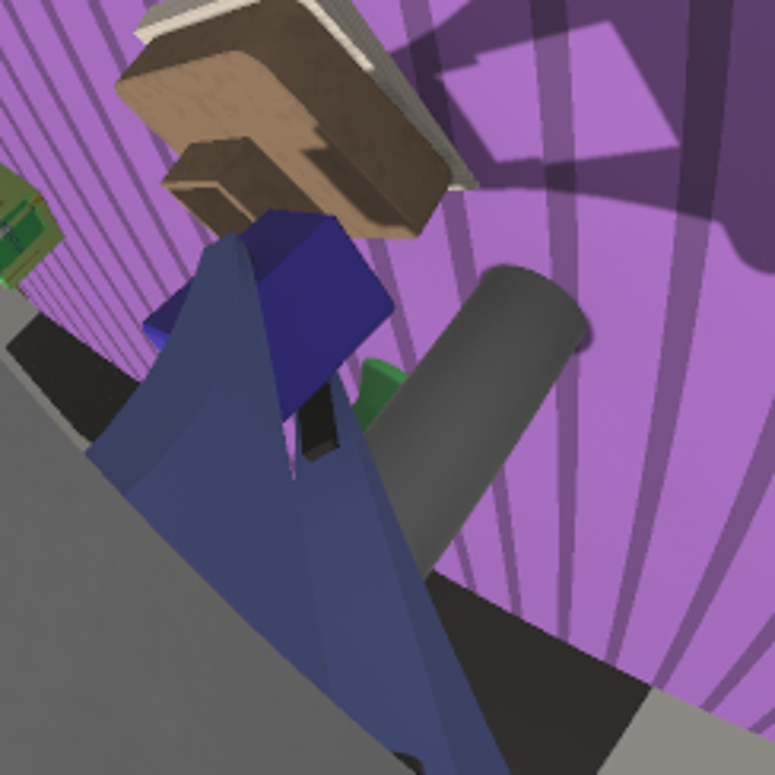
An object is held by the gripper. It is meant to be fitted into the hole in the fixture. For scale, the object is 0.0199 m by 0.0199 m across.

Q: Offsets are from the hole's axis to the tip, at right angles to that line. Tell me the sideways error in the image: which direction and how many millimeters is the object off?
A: Right, 19.1 mm
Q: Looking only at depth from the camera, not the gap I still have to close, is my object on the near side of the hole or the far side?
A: It's on the near side.
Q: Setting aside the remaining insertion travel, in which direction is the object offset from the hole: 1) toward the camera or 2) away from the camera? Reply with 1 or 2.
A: 1
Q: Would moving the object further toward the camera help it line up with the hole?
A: No
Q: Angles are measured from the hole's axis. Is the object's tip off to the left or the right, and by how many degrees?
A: The right, 11.8°
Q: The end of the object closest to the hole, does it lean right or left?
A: It leans right.
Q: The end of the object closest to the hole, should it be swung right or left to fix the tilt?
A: It should be swung left.
